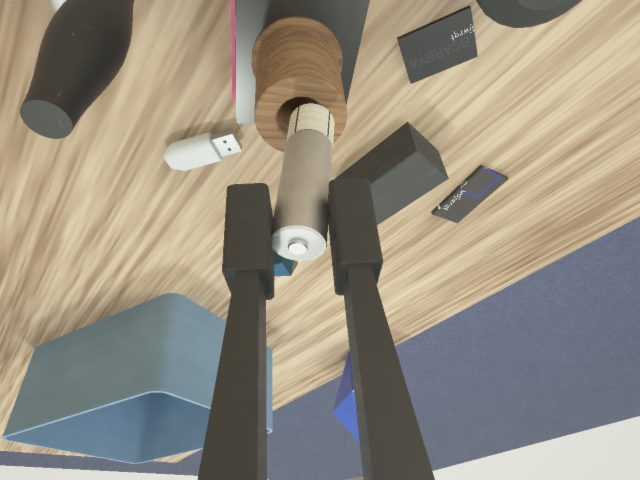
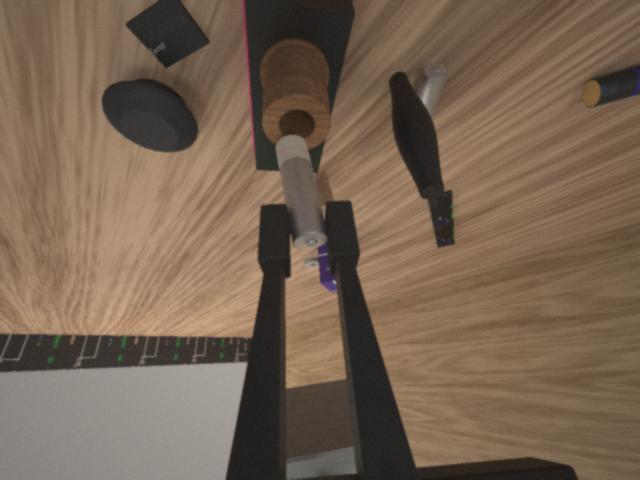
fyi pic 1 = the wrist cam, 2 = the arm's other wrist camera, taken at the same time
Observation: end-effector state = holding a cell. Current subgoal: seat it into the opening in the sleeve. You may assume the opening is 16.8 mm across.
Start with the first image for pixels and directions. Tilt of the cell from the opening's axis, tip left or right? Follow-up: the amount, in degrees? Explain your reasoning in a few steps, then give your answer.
Tip at (312, 122)
50 mm back along its center line: (298, 244)
If it were straight, that would be at (324, 244)
The difference has a component of 26.0 px left
At about 4.03 px/mm, that's 26.0 / 4.03 = 6.5 mm
Its rear end leans asin(6.5 / 50) = 7° that way, so its tip points right
Final answer: Right, 7°
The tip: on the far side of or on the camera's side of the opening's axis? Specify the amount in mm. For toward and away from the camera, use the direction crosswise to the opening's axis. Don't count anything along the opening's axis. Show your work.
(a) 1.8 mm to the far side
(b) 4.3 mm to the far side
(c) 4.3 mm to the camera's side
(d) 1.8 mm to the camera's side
The first image: tip at (312, 122), opening at (301, 119)
The second image: tip at (291, 146), opening at (297, 126)
Let g be the gap along the axis, d the offset away from the first image's camera, and s the offset to the right in the first image
s ≈ 3.5 mm
In the first image it looks 1.0 mm out along the axis: 0.58 g + 0.81 d - 0.02 s = 1.0
In the second image it looks 8.6 mm out along the axis: 0.66 g - 0.75 d + 0.05 s = 8.6
Solving: g = 7.9 mm, d = -4.3 mm
Final answer: c
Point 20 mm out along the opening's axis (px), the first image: (304, 158)
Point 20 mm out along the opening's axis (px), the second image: (298, 159)
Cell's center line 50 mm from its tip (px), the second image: (310, 241)
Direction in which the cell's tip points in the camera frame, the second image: [-0.20, -0.88, 0.43]
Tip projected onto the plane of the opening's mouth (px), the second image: (290, 134)
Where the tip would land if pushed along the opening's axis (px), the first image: (310, 107)
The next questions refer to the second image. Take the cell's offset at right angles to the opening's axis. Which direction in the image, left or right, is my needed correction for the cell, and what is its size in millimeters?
Right, 3.1 mm
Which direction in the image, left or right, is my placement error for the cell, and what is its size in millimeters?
Left, 3.1 mm
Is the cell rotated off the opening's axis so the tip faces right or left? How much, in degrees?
Left, 7°
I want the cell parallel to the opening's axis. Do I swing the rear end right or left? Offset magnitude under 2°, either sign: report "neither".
Left
